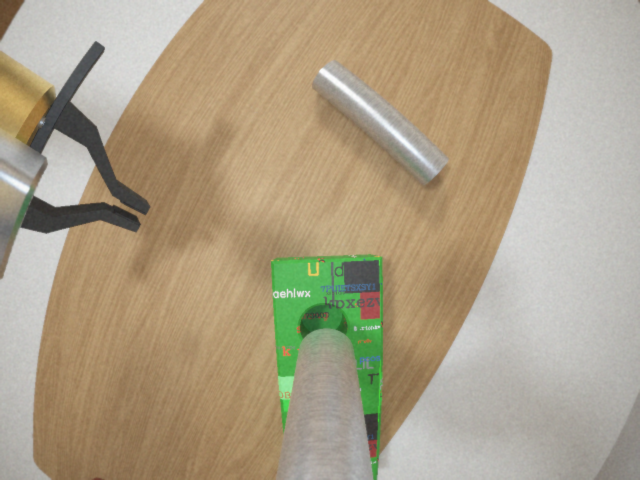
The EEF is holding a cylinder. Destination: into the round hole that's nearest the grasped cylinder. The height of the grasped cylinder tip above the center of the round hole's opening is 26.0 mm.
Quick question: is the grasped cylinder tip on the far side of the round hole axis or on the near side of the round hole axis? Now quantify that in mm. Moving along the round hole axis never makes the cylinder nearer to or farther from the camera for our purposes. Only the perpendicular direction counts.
far side, 4.3 mm

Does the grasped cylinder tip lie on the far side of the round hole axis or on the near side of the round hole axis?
far side

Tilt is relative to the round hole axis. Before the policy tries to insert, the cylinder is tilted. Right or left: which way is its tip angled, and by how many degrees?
Right, 4.4 degrees

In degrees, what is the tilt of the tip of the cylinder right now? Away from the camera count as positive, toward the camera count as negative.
-8.7°

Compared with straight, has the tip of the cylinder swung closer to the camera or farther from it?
closer
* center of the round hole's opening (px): [323, 328]
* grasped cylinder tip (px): [326, 352]
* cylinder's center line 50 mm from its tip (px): [325, 427]
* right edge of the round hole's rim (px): [347, 324]
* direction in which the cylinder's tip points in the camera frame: [0.02, -0.15, 0.99]
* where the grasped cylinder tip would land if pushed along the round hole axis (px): [323, 336]
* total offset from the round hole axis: 4.3 mm
